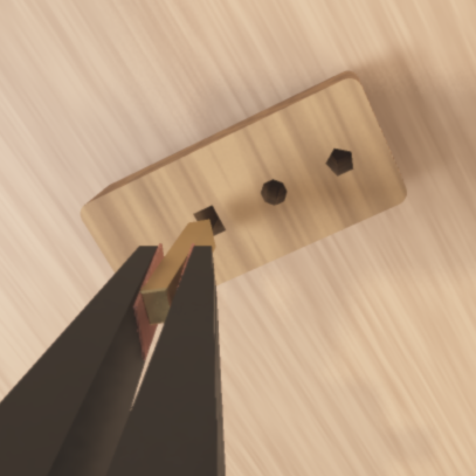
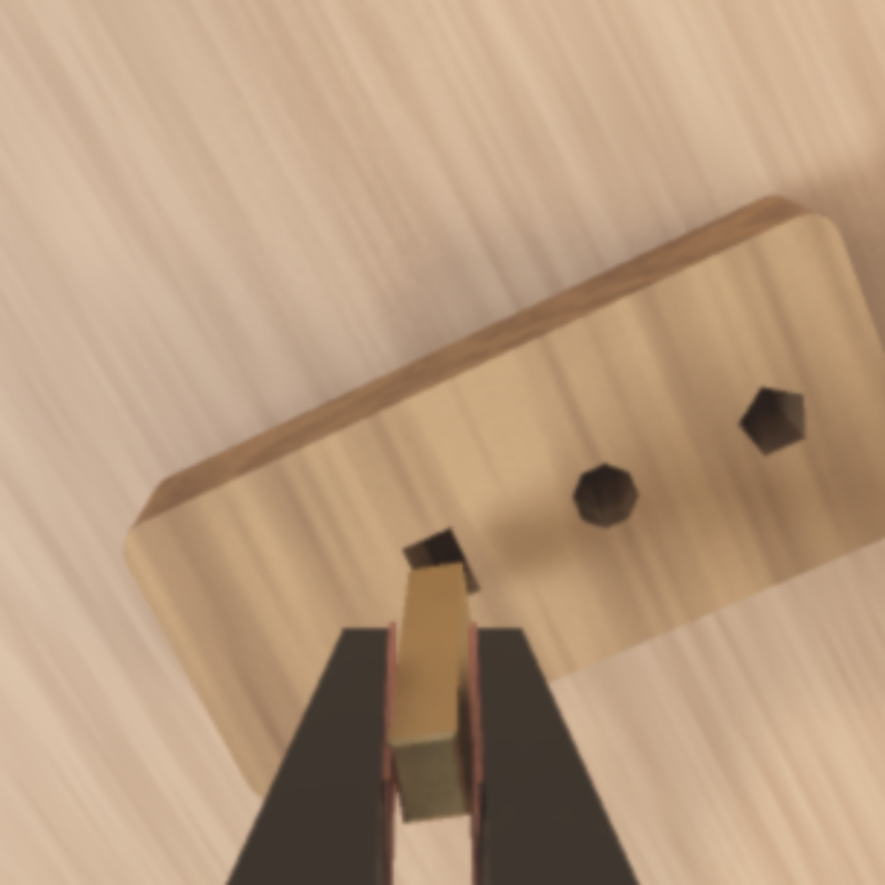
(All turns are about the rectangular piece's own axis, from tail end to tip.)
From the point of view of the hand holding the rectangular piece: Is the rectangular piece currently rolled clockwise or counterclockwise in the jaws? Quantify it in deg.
9 deg counterclockwise
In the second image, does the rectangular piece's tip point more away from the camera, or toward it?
Away
